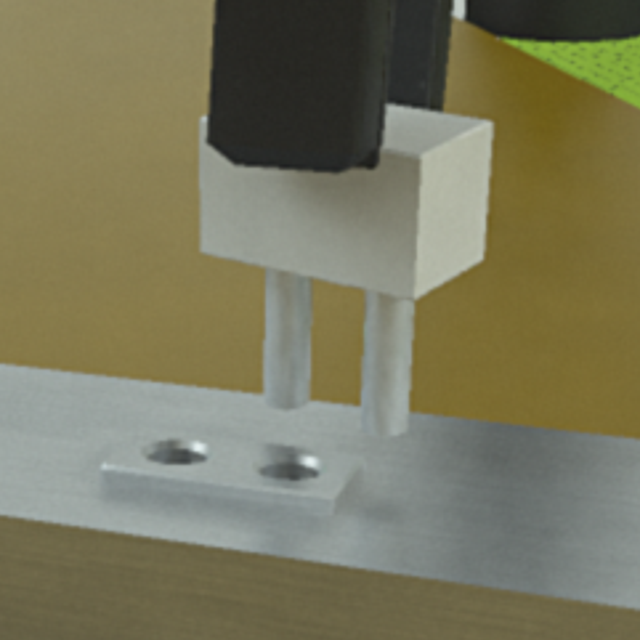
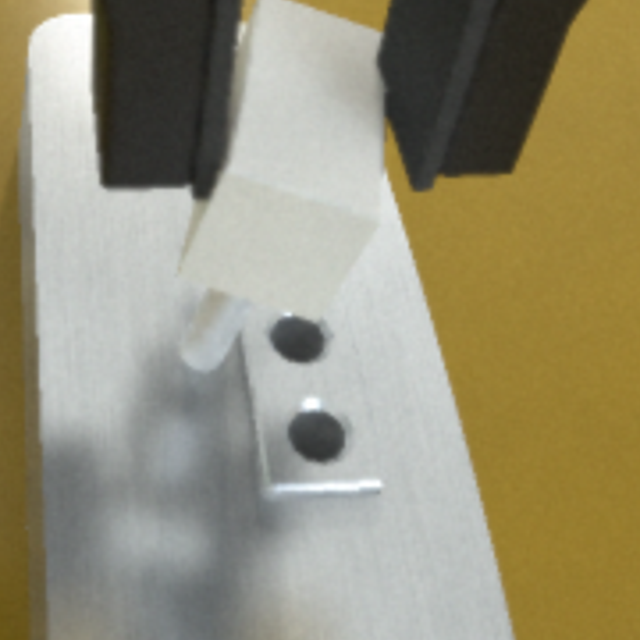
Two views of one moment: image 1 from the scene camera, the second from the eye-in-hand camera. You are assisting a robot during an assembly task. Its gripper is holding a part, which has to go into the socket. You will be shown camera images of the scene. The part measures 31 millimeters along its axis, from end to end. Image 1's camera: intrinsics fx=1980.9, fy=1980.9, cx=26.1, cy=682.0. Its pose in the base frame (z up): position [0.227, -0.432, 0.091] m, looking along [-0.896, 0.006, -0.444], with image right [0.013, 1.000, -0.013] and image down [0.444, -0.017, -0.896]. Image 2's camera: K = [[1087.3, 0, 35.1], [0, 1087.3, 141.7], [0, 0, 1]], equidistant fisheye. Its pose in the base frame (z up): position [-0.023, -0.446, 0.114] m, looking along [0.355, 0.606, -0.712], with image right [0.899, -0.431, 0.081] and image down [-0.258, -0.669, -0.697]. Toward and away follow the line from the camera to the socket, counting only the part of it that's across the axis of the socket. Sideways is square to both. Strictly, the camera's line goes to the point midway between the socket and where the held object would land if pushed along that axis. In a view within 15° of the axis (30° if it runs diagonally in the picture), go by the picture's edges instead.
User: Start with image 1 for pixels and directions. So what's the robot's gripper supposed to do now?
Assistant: Swing the part's rear end 6° farther from the camera, pivoting on its leading end. Turn it 17° counterclockwise, as seen from its rear end. Shift the part 0.010 m left and 0.008 m closer to the camera. Then guide it straight in.

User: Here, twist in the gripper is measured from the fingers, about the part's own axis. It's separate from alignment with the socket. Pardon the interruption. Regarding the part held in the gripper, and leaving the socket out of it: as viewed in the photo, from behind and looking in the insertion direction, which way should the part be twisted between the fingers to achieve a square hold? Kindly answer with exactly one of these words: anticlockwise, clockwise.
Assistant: anticlockwise

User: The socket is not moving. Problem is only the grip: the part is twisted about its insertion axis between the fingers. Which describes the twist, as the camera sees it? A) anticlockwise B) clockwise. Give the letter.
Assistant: B
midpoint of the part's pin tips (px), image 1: (334, 413)
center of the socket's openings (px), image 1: (232, 459)
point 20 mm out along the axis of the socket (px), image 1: (239, 266)
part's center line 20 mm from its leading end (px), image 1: (340, 228)
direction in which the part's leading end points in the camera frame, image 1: [0.05, 0.85, 0.52]
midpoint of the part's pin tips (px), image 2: (210, 307)
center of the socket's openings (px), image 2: (309, 382)
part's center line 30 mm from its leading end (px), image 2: (313, 101)
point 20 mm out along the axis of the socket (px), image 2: (368, 264)
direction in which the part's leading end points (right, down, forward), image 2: [-0.18, 0.69, 0.70]
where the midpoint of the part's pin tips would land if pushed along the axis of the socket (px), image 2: (205, 321)
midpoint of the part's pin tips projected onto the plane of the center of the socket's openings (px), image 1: (333, 437)

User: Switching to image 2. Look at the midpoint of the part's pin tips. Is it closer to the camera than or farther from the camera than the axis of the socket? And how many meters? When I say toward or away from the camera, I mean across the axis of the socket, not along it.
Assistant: farther, 0.002 m

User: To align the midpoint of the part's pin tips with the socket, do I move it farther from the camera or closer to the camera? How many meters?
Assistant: closer, 0.002 m
